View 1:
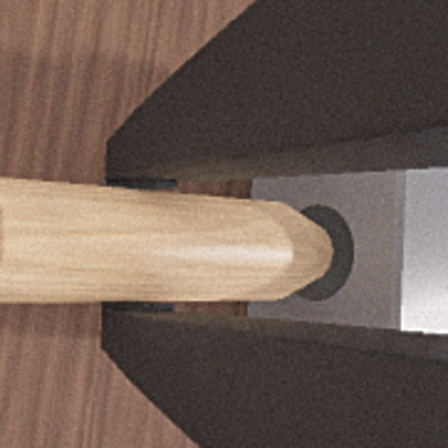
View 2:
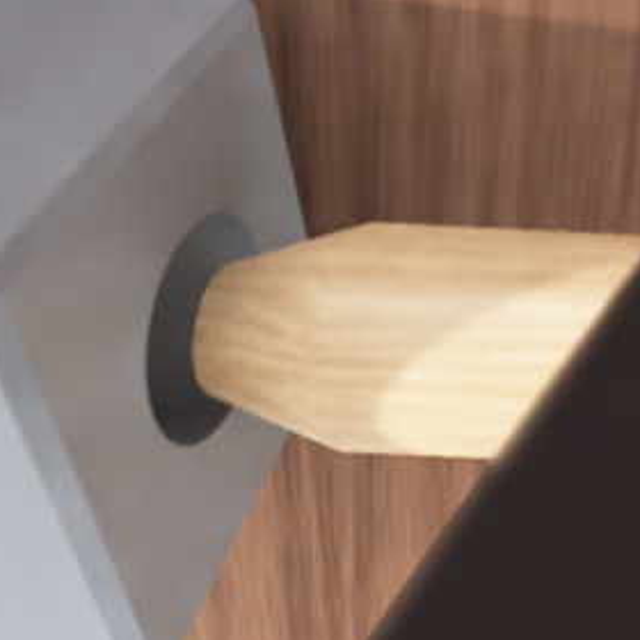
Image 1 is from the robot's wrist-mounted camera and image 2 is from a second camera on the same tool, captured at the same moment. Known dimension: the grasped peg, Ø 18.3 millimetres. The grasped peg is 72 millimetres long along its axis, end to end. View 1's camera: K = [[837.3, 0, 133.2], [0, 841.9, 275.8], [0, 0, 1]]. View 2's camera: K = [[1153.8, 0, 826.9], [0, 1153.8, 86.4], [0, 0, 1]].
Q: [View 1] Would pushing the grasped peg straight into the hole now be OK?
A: Yes. It's lined up and straight, so guide it straight in.
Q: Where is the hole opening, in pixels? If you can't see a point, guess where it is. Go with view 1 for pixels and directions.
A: (315, 252)
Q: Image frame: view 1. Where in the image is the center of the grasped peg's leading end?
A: (311, 252)
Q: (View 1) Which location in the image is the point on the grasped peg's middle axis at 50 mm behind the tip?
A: (99, 244)
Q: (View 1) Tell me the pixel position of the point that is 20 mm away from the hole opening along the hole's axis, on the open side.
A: (241, 249)
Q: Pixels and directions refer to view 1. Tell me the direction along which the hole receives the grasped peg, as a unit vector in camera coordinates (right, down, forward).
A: [0.80, 0.01, 0.60]
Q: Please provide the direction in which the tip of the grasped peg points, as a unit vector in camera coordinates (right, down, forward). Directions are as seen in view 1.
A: [0.80, 0.01, 0.60]
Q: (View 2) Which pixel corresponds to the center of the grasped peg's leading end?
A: (226, 328)
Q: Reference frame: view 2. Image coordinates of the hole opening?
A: (209, 326)
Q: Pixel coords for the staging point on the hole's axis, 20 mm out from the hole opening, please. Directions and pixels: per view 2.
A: (455, 338)
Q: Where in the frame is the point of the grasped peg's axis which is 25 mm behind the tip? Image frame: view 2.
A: (534, 342)
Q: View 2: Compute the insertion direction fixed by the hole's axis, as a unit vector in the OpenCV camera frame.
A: [-1.00, -0.05, -0.03]
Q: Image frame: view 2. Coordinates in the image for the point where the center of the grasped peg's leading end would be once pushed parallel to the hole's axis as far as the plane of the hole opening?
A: (208, 327)
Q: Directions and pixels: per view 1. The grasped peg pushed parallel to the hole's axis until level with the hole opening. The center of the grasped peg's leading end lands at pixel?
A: (315, 252)
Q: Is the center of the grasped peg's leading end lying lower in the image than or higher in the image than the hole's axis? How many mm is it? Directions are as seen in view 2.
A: 0 mm
